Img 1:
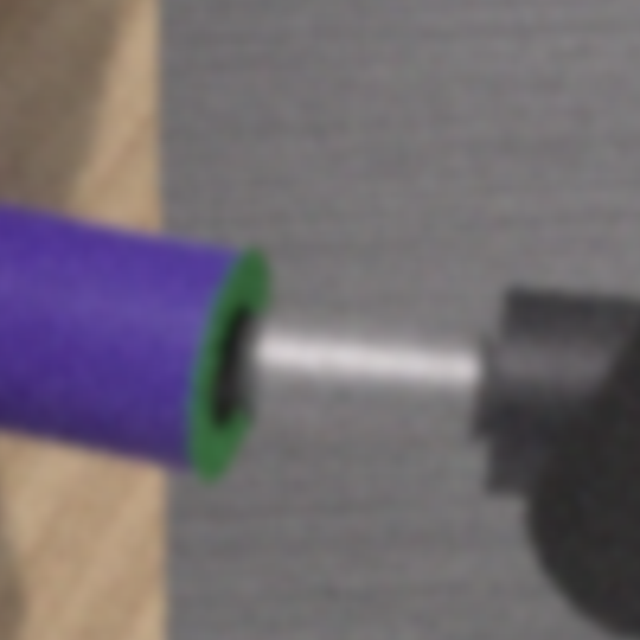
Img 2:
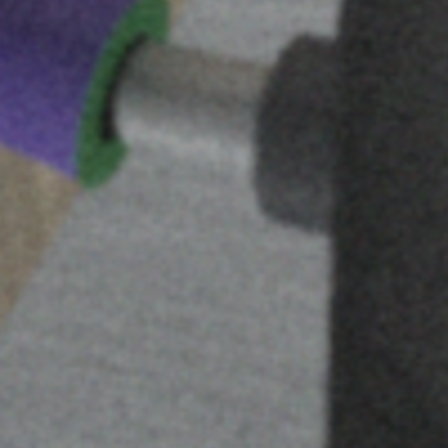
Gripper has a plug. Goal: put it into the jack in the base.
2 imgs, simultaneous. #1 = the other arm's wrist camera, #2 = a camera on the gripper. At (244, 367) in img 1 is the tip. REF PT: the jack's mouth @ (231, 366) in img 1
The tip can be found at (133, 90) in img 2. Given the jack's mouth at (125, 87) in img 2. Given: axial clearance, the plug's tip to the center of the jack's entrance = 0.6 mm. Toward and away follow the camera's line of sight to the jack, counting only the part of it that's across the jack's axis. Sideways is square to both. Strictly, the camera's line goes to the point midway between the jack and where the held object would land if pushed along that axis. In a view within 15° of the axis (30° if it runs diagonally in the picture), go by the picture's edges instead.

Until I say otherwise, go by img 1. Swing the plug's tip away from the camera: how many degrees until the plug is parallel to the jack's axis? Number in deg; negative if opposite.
+12
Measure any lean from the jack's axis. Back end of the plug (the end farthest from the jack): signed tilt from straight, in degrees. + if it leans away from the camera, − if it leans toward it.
12°
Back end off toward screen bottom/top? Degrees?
Toward screen top, 6°
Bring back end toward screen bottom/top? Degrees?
Toward screen bottom, 6°
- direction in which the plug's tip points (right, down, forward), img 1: [-0.98, -0.10, 0.14]
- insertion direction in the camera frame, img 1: [-0.92, -0.22, 0.34]
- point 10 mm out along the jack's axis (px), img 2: (273, 152)
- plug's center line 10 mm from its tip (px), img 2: (278, 122)
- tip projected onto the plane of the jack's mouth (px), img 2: (124, 86)
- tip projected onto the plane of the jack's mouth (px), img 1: (231, 364)
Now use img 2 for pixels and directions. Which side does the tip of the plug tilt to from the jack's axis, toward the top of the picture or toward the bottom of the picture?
down
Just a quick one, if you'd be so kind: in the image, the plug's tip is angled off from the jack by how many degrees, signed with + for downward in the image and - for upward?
+8°
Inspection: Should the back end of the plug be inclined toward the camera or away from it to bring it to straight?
The back end should be inclined 11° away from the camera.
